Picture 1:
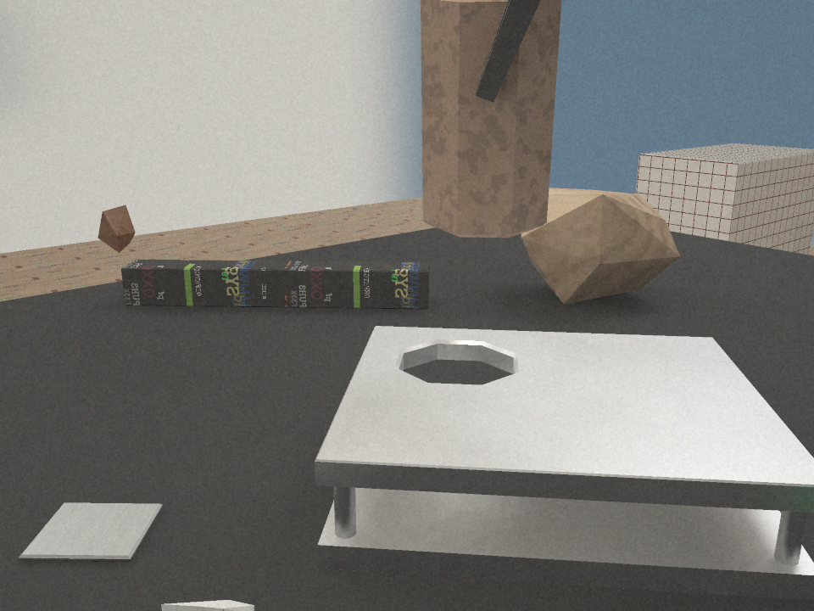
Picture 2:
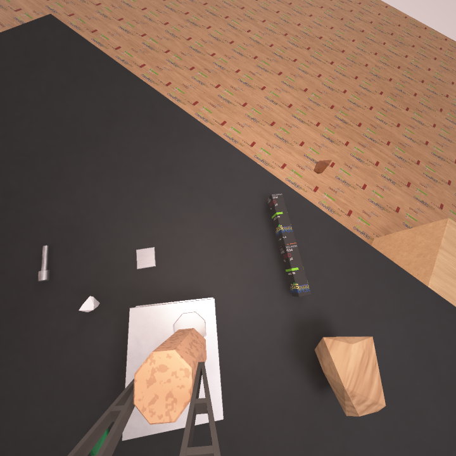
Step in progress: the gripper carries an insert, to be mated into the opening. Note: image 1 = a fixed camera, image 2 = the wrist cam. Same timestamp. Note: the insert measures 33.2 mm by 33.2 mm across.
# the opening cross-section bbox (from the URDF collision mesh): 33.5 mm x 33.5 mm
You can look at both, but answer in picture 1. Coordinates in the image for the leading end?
[484, 216]
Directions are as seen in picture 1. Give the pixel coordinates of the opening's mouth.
[457, 360]
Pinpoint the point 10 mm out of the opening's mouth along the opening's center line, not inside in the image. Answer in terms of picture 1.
[458, 328]
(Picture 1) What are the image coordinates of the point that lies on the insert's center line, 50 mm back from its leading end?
[489, 26]
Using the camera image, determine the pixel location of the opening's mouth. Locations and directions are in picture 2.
[189, 330]
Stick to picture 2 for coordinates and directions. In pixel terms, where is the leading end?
[187, 350]
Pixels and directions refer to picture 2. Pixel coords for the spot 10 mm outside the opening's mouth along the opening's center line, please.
[189, 332]
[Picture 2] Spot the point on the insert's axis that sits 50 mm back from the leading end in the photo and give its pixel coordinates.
[167, 379]
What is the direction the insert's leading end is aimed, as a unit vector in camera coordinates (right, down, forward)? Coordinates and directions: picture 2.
[0.05, 0.31, 0.95]
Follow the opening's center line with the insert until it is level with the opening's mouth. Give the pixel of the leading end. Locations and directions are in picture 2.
[189, 337]
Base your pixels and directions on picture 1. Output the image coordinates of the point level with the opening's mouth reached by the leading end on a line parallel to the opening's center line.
[479, 361]
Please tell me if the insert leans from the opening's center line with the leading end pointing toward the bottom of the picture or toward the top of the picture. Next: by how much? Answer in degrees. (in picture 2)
Up, 1°
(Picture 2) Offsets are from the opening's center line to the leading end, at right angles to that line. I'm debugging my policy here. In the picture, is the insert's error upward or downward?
Downward
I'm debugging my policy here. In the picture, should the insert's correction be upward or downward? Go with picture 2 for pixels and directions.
Upward
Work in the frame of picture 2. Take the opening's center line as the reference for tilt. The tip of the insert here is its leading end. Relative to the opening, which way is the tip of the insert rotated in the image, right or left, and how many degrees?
Right, 10 degrees
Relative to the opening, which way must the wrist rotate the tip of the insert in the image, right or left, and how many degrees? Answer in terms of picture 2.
Left, 10 degrees
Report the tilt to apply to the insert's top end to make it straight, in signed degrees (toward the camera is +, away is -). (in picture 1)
-10°
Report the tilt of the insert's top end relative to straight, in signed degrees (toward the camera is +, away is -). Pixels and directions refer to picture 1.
+10°
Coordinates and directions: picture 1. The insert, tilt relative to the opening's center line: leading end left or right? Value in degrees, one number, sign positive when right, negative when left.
0
